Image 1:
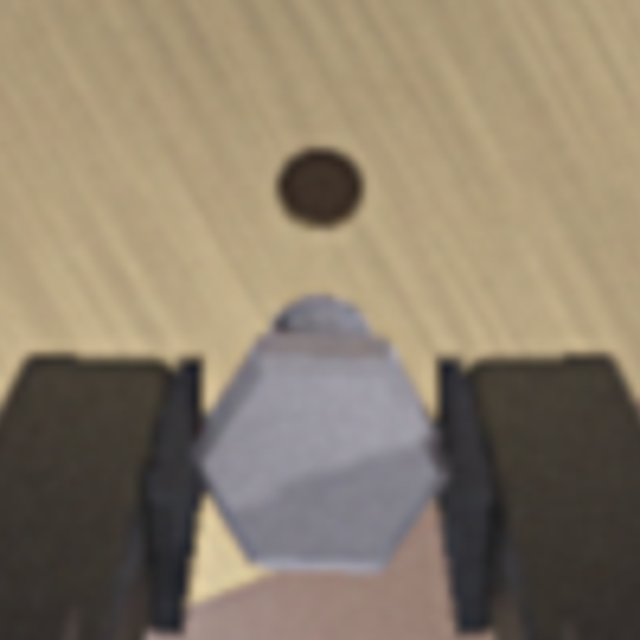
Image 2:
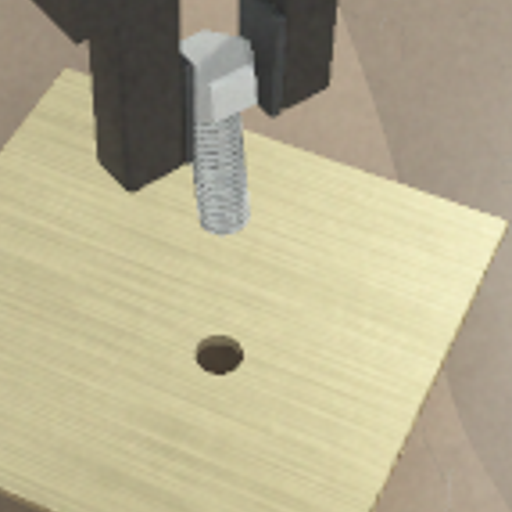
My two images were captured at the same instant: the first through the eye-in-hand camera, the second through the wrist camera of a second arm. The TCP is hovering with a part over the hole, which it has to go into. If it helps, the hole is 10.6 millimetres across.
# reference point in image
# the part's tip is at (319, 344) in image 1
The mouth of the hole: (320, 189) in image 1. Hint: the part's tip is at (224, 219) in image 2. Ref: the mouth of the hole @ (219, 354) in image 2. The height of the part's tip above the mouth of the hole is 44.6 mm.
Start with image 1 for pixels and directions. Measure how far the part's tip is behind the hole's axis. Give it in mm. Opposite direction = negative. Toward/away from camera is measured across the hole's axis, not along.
1.0
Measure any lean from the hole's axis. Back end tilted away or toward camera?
toward
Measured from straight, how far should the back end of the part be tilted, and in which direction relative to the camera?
9°, away from the camera
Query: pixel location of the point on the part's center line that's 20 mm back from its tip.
(319, 403)
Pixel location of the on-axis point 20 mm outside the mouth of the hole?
(320, 245)
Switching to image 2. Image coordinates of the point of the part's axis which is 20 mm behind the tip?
(215, 135)
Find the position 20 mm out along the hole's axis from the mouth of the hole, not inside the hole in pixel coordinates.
(220, 296)
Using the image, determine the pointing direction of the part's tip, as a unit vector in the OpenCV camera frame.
[0.11, 0.69, 0.72]
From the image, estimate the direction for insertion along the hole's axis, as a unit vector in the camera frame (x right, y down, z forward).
[0.01, 0.59, 0.81]
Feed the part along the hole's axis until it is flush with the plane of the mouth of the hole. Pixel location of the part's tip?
(221, 357)
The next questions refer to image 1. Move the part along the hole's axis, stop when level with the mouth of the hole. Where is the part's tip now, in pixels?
(319, 197)
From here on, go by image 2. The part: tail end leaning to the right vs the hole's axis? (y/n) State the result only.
no
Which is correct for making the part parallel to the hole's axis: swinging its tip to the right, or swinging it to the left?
left
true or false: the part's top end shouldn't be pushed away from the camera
true
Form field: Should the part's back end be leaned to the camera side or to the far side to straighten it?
The back end should be leaned 7° to the camera side.
